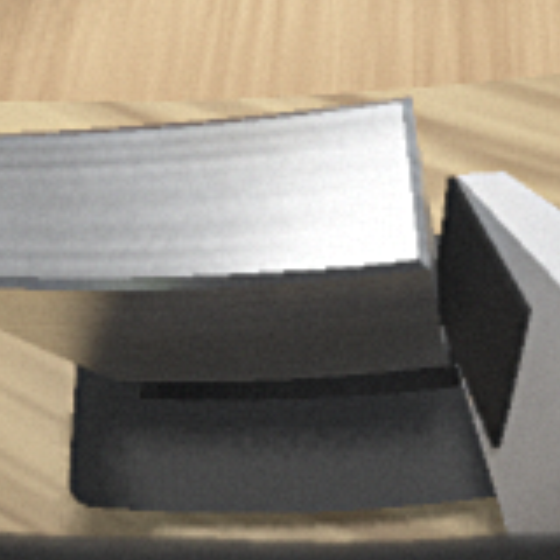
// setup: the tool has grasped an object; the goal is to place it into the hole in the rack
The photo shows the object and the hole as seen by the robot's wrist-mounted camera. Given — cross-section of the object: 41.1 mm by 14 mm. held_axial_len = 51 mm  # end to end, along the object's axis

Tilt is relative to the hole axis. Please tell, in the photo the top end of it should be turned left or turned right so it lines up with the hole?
right
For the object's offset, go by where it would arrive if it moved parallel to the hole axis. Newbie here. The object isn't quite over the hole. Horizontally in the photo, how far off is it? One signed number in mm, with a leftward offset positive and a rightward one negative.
+4 mm
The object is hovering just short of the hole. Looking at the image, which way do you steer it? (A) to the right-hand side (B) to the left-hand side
A
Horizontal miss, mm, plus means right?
-4 mm
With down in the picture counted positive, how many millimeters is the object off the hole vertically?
-1 mm
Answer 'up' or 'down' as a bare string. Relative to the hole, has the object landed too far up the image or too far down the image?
up
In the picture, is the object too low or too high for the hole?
It's too high in the picture.
